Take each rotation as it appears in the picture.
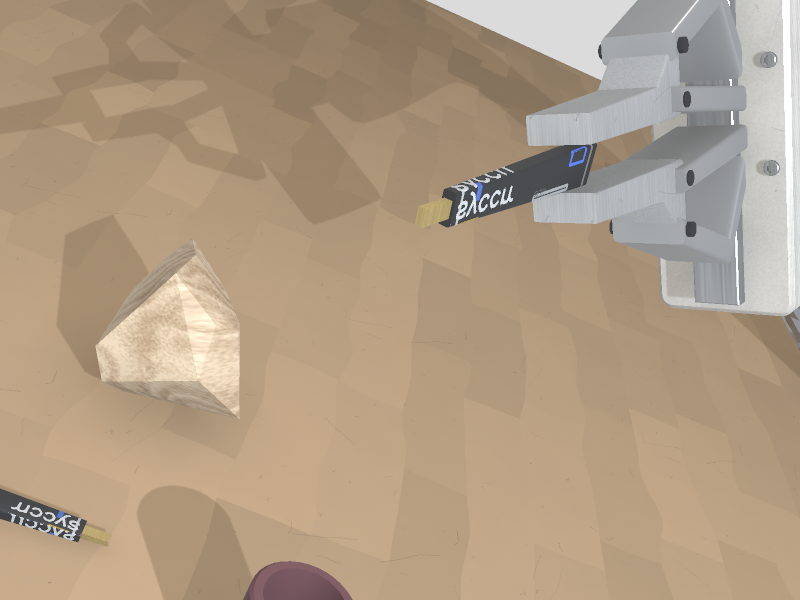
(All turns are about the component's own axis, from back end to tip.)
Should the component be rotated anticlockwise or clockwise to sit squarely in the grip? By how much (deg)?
anticlockwise, 21°

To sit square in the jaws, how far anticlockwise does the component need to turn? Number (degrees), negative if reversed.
21
